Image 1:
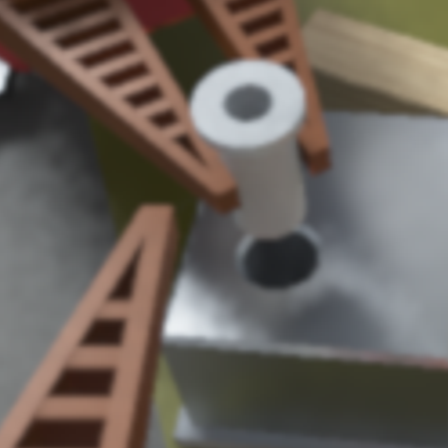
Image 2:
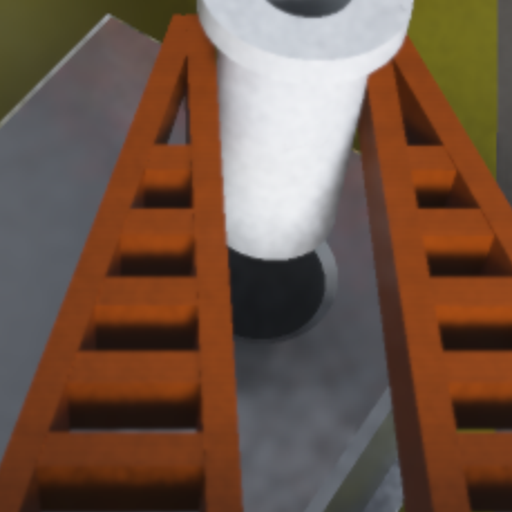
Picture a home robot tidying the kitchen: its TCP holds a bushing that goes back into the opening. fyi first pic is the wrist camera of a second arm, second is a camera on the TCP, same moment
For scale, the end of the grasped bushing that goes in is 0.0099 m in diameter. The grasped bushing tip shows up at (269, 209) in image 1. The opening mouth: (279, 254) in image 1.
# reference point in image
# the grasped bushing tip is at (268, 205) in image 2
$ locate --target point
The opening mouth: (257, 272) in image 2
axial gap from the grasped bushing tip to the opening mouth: 10 mm
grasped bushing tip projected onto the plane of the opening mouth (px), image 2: (257, 276)
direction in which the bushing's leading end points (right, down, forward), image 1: [0.02, 0.53, 0.84]
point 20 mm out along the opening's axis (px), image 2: (280, 116)
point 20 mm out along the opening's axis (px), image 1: (261, 161)
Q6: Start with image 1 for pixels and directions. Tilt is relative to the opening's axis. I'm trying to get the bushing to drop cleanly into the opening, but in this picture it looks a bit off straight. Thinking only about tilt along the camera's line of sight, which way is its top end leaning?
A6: Toward the camera
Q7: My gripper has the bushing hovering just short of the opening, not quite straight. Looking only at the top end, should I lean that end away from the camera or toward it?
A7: Away from the camera.
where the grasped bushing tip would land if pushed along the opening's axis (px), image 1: (278, 252)
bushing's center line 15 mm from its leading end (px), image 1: (255, 139)
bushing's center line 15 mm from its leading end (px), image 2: (292, 62)
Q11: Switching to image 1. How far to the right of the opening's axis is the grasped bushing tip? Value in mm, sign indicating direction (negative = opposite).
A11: 0
